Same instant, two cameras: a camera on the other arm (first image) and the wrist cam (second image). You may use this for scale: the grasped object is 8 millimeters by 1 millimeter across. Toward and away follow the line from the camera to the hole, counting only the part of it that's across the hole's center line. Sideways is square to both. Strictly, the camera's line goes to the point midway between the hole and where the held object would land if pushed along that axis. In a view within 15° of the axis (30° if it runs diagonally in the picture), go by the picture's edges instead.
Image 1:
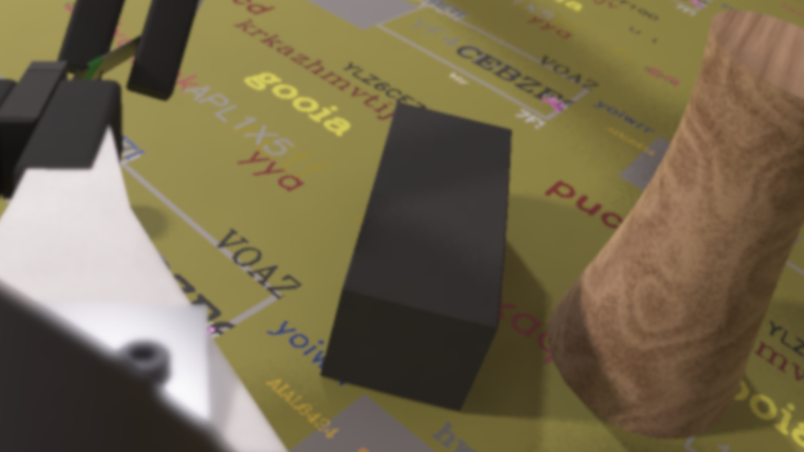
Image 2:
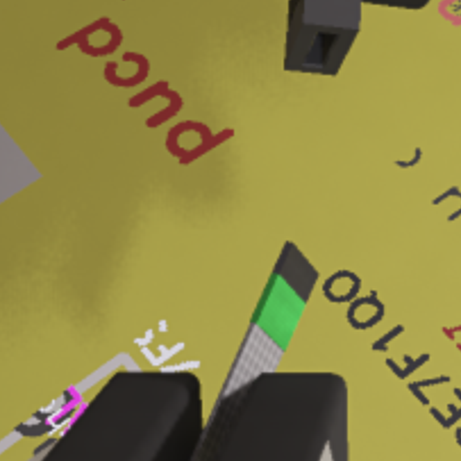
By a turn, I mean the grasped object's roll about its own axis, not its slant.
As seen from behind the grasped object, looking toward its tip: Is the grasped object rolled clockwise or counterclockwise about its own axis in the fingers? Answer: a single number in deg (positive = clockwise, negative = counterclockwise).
-16
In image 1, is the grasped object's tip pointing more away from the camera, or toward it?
toward
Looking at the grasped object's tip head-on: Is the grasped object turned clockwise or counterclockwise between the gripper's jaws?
clockwise
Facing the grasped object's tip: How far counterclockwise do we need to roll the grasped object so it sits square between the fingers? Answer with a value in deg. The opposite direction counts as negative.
16
